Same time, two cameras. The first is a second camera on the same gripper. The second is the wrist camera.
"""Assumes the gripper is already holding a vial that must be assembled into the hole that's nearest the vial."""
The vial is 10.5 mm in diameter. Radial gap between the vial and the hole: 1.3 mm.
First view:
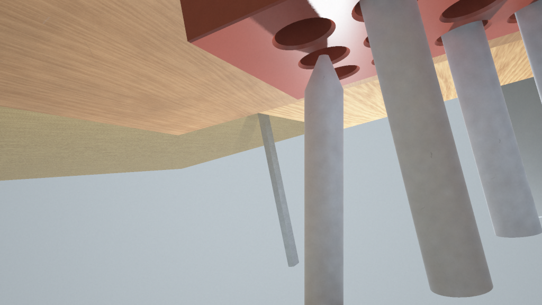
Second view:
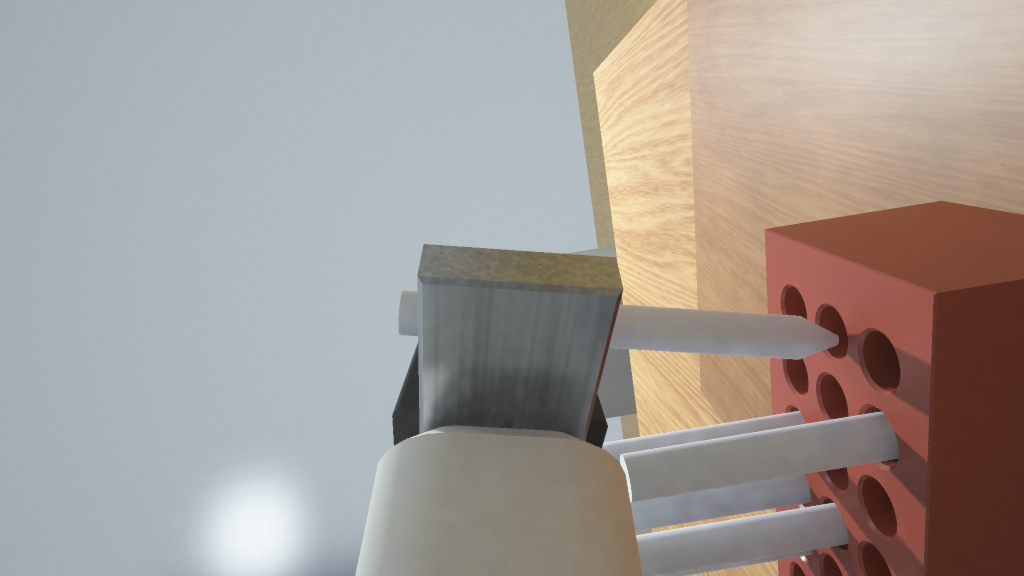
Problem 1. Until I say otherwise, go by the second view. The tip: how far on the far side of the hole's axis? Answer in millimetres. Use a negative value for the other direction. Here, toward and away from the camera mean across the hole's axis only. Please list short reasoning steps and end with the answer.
The second view: tip at (835, 340), hole at (830, 332)
The first view: tip at (323, 56), hole at (323, 58)
Let g be the gap along the axis, d the offset away from the second view's camera, and s the offset downward in the second view
s ≈ 1.9 mm
In the second view it looks -0.7 mm out along the axis: 0.89 g + 0.45 d = -0.7
In the first view it looks 0.1 mm across the axis (right is positive): 0.57 d + 0.82 s = 0.1
Solving: g = 0.5 mm, d = -2.6 mm
Answer: -2.6
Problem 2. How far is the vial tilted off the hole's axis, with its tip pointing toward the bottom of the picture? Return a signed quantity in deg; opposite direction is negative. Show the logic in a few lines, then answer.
Tip at (835, 340)
50 mm back along its center line: (631, 327)
If it were straight, that would be at (631, 373)
The difference has a component of 45.0 px toward the top of the picture
At about 4.23 px/mm, that's 45.0 / 4.23 = 10.6 mm
Its tail end leans asin(10.6 / 50) = 12° that way, so its tip points toward the bottom of the picture
Answer: 12
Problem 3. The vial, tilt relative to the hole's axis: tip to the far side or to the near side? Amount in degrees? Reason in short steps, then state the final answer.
If it were straight, the vial would be seen about 63° from end-on
It's seen about 59° from end-on
Its tail end leans 63 - 59 = 4° to the near side, so its tip points to the far side
Answer: 4 deg to the far side
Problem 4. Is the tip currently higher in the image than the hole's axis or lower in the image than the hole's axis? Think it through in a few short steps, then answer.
Tip at (835, 340), hole at (830, 332)
Gap along the axis ≈ 0.4 mm
Pushed straight in, it lands at (837, 339)
Its miss has a component of 7.9 px toward the bottom of the picture
Scale that way ≈ 4.17 px/mm
Offset = 7.9 / 4.17 = 1.9 mm
Answer: Lower
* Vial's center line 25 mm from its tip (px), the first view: (323, 148)
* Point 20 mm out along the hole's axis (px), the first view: (339, 127)
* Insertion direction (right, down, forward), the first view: [-0.20, -0.97, 0.11]
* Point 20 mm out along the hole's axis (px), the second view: (750, 345)
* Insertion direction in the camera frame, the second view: [0.99, -0.16, 0.01]
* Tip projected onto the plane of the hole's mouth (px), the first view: (323, 54)
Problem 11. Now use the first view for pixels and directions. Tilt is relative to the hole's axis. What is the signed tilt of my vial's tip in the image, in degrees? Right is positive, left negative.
13°
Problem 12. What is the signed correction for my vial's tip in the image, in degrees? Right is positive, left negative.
-13°
